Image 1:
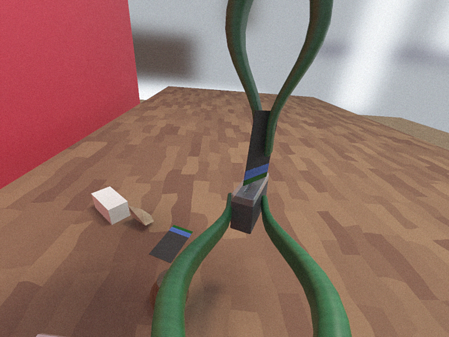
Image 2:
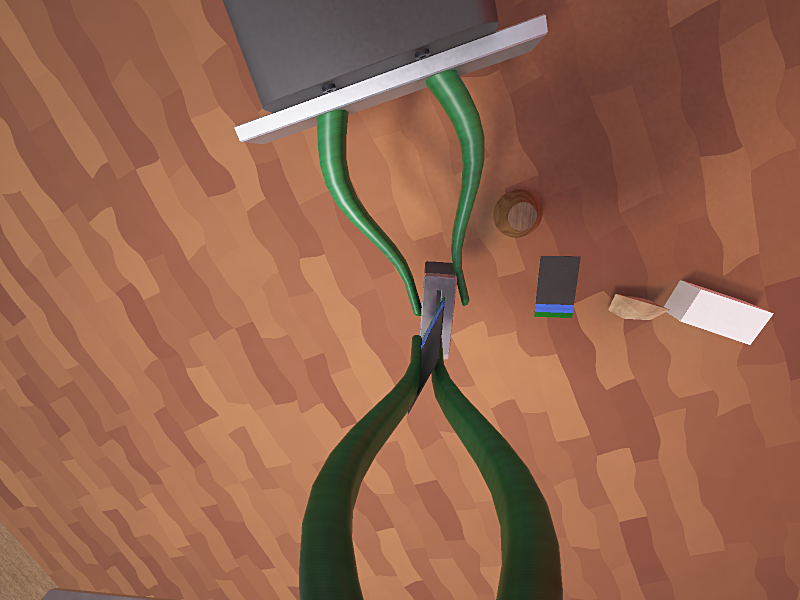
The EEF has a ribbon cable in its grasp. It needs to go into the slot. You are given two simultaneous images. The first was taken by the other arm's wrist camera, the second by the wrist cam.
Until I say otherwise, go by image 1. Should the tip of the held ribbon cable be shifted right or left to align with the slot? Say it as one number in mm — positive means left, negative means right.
2

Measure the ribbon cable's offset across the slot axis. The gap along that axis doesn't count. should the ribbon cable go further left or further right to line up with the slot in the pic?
further left

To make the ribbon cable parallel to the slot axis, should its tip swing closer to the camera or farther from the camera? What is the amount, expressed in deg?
Farther, 4°

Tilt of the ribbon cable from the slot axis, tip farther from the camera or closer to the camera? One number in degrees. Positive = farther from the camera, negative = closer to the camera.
-4

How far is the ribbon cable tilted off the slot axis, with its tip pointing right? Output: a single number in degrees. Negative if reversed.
-5

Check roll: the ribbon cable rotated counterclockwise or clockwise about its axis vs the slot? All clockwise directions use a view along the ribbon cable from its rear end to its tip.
Clockwise

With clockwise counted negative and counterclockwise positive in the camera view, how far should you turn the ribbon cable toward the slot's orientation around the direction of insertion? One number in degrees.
+19°

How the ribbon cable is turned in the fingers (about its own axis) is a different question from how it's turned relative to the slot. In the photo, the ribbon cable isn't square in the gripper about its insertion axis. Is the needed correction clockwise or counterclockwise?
Counterclockwise
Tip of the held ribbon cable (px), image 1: (255, 180)
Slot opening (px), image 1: (252, 182)
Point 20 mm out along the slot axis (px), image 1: (254, 154)
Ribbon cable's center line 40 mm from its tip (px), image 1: (266, 119)
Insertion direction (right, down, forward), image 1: [-0.02, 0.90, 0.43]
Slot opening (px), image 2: (436, 319)
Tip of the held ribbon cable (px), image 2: (432, 321)
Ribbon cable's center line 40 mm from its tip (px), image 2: (424, 377)
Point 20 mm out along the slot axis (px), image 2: (437, 340)
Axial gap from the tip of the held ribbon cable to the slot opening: 1 mm
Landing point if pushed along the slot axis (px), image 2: (432, 319)
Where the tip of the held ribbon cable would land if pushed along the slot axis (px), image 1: (255, 182)
